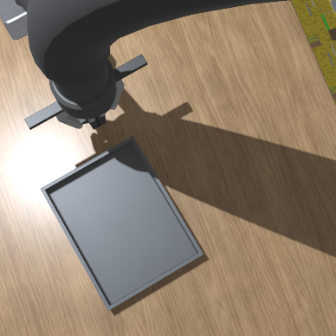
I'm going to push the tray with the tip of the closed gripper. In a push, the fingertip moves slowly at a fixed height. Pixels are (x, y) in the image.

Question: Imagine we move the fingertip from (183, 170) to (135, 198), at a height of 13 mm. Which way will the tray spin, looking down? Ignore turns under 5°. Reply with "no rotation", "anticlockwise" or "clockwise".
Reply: anticlockwise
